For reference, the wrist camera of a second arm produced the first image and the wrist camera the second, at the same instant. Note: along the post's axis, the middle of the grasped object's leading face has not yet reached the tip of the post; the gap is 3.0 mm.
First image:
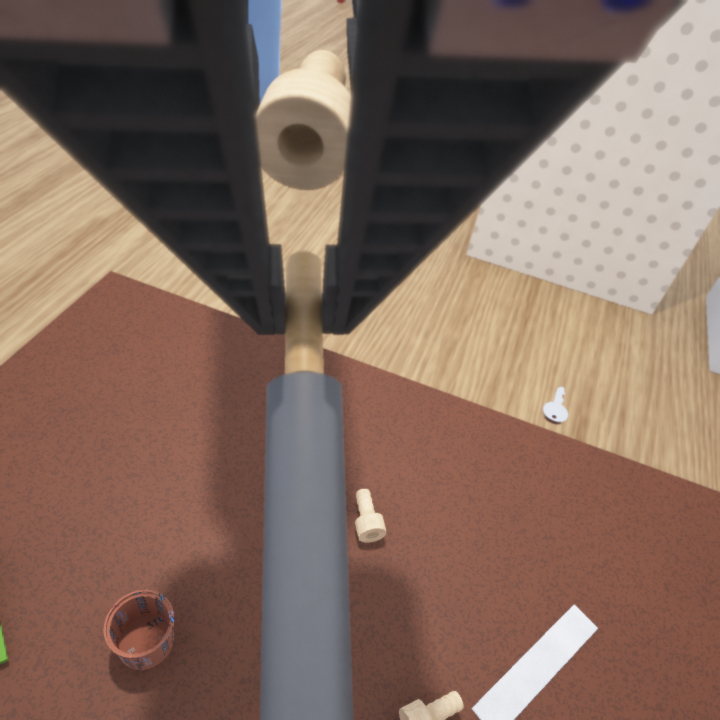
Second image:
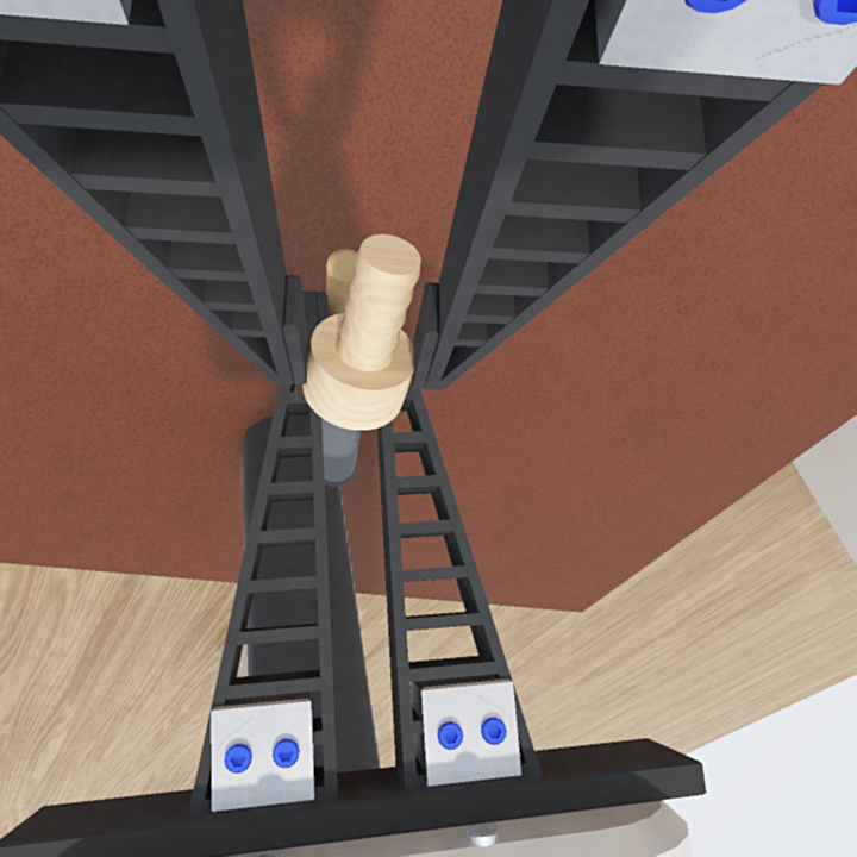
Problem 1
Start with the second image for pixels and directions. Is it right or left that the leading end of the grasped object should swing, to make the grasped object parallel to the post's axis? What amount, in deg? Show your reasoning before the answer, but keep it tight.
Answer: Leading end at [353, 391]
30 mm back along its center line: [390, 258]
If it were straight, that would be at [361, 305]
The difference has a component of 25.8 px right
At about 7.02 px/mm, that's 25.8 / 7.02 = 3.7 mm
Its tail end leans asin(3.7 / 30) = 7° that way, so its leading end points left
Answer: 7° right
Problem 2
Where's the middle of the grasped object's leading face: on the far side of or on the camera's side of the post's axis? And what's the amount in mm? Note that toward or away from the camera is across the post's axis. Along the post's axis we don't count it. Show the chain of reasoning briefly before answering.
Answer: The second image: leading end at [353, 391], post at [346, 261]
The first image: leading end at [300, 146], post at [303, 256]
Let g be the gap along the axis, d the offset away from the second image's camera, and s the offset to the right in the second image
s ≈ 3.0 mm
In the second image it looks -22.4 mm out along the axis: 0.55 g + 0.83 d - 0.02 s = -22.4
In the first image it looks 18.9 mm out along the axis: 0.82 g - 0.56 d + 0.07 s = 18.9
Solving: g = 3.0 mm, d = -28.9 mm
Answer: 28.9 mm to the camera's side
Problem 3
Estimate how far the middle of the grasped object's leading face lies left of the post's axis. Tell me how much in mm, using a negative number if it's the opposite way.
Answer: -3.0
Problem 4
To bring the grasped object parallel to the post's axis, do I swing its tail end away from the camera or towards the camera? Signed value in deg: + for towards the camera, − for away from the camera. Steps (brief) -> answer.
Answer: Leading end at [353, 391]
30 mm back along its center line: [390, 258]
If it were straight, that would be at [361, 305]
The difference has a component of 56.6 px away from the camera
At about 6.04 px/mm, that's 56.6 / 6.04 = 9.4 mm
Its tail end leans asin(9.4 / 30) = 18° that way, so its leading end points towards the camera
Answer: 18
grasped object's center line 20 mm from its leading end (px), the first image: [316, 95]
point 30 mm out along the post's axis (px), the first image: [302, 149]
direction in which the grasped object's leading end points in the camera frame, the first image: [-0.09, 0.73, -0.68]
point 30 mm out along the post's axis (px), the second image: [352, 153]
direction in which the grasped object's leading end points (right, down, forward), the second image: [-0.26, 0.61, 0.75]
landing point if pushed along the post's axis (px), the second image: [352, 397]
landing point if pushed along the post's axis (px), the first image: [300, 159]
